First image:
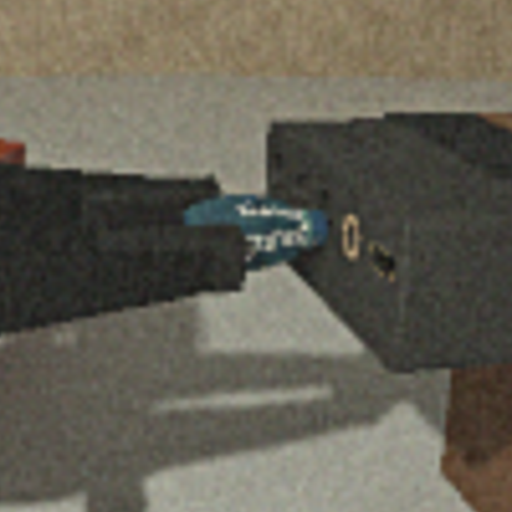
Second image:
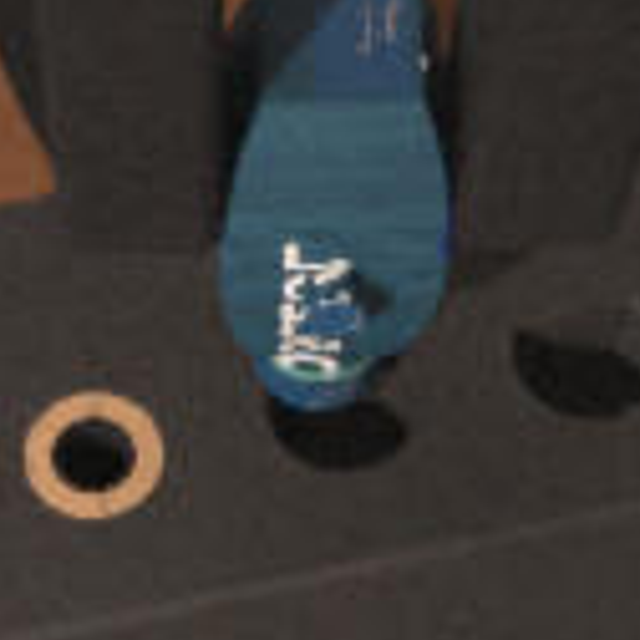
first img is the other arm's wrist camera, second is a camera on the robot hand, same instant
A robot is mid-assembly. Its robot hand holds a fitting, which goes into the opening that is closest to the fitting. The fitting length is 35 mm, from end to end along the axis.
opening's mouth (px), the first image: [324, 213]
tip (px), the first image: [320, 228]
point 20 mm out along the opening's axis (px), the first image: [249, 216]
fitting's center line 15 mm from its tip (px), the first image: [265, 231]
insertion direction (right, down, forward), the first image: [0.96, -0.05, 0.28]
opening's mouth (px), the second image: [342, 402]
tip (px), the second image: [318, 355]
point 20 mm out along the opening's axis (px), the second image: [360, 248]
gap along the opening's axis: 1.1 mm
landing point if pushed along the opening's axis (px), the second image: [318, 363]
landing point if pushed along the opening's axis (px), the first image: [324, 228]
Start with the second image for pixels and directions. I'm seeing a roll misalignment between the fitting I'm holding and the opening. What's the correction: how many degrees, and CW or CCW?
12° CCW
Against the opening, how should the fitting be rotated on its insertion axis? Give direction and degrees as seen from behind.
Anticlockwise 12°
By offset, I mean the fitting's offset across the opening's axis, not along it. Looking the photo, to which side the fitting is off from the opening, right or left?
Left
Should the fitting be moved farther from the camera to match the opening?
No
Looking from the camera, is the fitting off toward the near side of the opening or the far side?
Far side
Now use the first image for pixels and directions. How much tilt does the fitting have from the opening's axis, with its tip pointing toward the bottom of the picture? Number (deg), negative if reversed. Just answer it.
0
